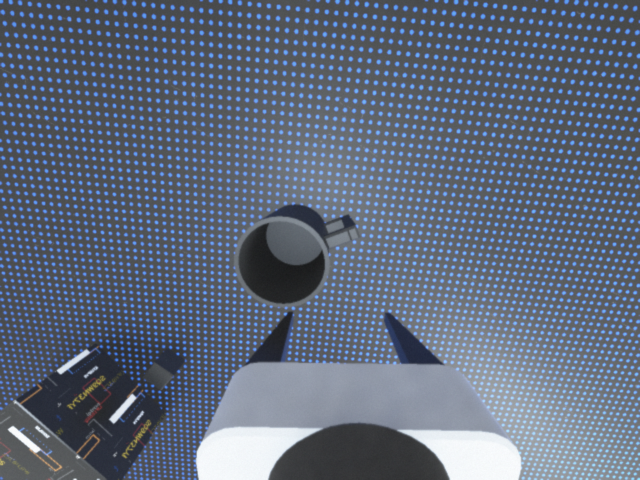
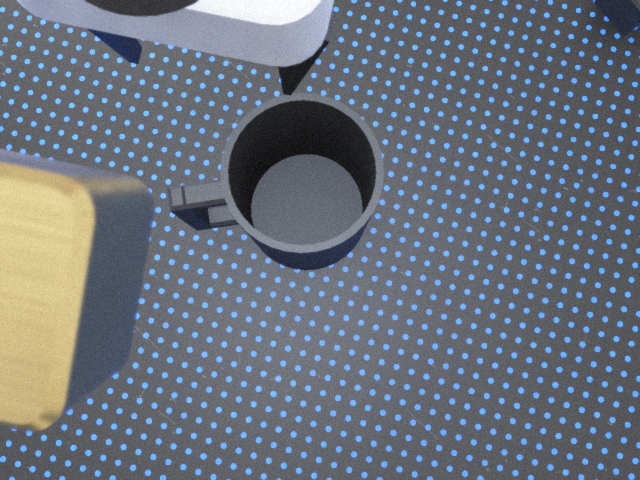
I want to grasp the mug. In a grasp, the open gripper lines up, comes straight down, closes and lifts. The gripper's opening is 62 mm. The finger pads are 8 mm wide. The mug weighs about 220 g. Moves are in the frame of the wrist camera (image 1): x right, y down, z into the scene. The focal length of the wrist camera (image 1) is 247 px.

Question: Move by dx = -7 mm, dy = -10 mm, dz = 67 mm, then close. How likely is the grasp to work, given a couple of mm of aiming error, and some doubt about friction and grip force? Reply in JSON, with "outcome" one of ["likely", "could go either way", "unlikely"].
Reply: {"outcome": "unlikely"}

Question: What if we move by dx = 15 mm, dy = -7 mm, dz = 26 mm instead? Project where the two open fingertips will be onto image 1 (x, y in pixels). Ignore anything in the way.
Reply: (316, 297) and (394, 298)

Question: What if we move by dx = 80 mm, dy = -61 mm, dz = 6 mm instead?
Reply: (407, 227) and (495, 227)

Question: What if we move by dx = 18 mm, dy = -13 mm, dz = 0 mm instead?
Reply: (319, 296) and (410, 297)

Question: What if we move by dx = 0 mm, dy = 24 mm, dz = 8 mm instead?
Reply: (294, 346) and (381, 347)

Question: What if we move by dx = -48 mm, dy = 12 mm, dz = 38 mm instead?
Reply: (241, 316) and (315, 317)

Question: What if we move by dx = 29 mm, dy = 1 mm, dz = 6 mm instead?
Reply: (335, 315) and (423, 315)

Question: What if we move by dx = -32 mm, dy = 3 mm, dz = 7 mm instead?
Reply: (249, 317) and (336, 318)

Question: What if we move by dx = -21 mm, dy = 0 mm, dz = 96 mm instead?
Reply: (283, 288) and (341, 288)
